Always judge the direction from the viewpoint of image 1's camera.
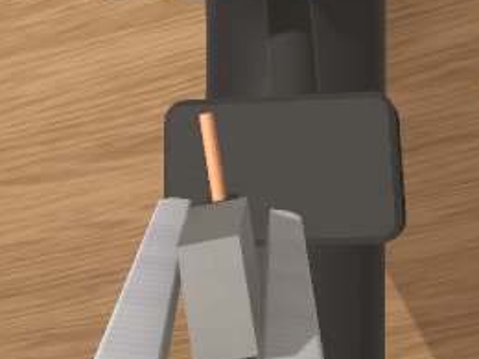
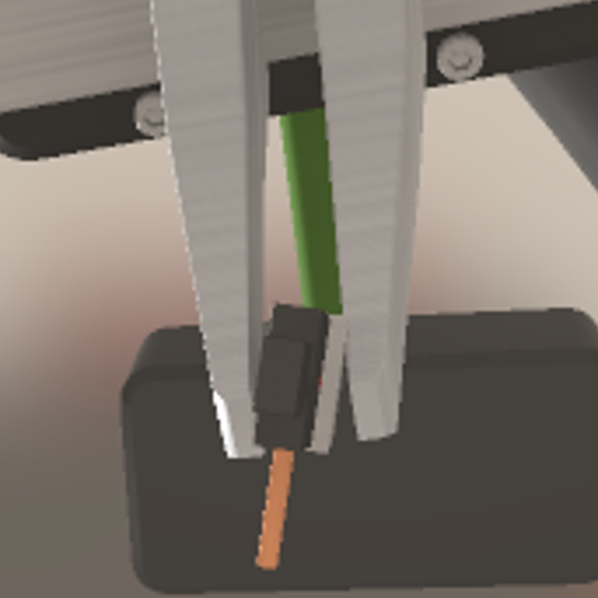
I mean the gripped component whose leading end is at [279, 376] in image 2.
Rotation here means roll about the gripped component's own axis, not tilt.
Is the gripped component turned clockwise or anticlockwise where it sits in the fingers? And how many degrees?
anticlockwise, 16.9°
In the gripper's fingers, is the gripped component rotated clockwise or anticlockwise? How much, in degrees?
anticlockwise, 16.9°
